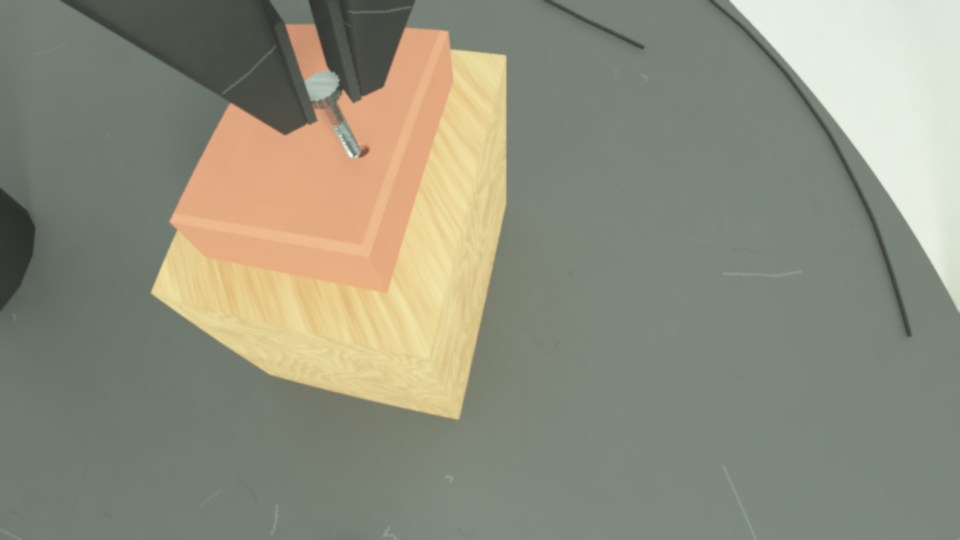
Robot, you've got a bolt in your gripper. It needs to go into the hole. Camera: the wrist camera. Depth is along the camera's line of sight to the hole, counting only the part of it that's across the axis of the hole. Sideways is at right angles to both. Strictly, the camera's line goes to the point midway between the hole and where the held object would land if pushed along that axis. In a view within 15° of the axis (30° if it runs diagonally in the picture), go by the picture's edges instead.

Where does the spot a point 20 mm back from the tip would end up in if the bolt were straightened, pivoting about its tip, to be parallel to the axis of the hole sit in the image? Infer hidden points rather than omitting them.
(329, 86)
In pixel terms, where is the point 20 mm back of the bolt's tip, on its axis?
(322, 90)
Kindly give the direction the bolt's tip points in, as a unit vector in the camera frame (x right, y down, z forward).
[0.10, 0.38, 0.92]
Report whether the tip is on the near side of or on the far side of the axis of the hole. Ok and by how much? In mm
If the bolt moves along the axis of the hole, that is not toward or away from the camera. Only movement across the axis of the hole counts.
Near side, 0.3 mm
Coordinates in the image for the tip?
(354, 152)
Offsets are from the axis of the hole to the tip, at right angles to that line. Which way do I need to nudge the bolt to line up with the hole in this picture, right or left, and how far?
Right, 1.4 mm
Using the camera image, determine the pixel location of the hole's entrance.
(360, 149)
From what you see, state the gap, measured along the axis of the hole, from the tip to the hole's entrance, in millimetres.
0.2 mm
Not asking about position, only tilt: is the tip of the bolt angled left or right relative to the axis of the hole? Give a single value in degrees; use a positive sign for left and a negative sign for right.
-4
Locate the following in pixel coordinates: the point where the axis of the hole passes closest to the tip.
(360, 149)
